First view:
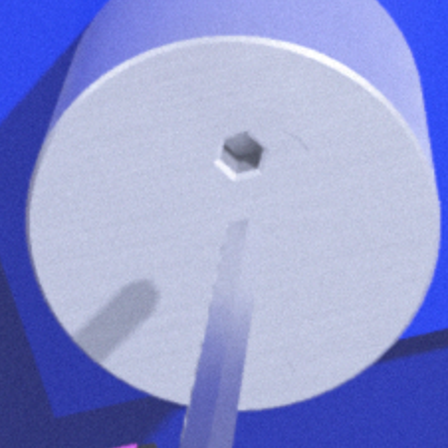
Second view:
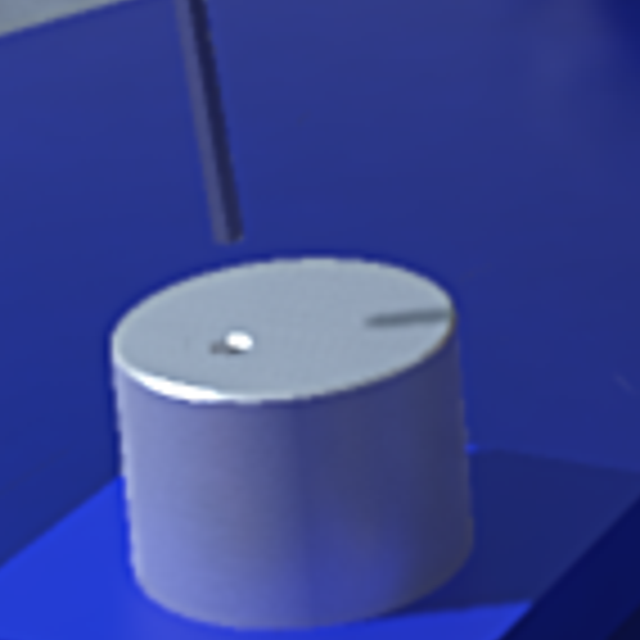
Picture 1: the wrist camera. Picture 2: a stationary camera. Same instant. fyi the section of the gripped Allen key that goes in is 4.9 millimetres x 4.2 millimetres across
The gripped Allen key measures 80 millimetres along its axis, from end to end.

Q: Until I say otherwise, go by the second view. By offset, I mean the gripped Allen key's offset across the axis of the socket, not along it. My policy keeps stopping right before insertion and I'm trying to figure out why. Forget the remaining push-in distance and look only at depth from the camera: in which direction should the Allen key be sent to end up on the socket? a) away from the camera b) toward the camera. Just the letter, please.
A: b
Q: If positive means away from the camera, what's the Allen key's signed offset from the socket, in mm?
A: +2.5 mm
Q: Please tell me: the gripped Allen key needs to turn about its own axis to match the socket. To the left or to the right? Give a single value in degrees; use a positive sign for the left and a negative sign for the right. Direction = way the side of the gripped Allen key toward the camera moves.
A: 0
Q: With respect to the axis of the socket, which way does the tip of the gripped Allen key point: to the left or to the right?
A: right
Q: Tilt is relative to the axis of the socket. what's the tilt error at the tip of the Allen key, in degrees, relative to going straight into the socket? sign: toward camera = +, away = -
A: -6°
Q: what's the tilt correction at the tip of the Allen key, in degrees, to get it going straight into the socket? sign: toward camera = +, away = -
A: +6°
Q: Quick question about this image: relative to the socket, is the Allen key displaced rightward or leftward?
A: It's displaced rightward.
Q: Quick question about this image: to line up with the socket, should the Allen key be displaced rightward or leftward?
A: It should be displaced leftward.
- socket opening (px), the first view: (241, 156)
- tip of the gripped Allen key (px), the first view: (243, 237)
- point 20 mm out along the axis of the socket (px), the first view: (234, 232)
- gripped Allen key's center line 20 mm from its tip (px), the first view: (230, 307)
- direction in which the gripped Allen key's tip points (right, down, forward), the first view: [0.01, -0.20, 0.98]
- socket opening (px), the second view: (229, 346)
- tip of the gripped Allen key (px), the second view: (229, 237)
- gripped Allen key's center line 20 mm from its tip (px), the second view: (208, 113)
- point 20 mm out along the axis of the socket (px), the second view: (217, 216)
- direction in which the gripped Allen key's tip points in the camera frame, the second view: [0.13, 0.93, 0.34]
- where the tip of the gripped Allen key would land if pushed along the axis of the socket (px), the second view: (238, 338)
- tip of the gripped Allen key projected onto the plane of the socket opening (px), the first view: (248, 177)
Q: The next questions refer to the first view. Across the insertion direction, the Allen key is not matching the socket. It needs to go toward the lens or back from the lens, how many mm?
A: Toward the lens, 2.7 mm.
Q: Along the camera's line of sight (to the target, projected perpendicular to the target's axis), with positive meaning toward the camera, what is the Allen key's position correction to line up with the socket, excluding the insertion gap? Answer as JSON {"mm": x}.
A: {"mm": 2.7}
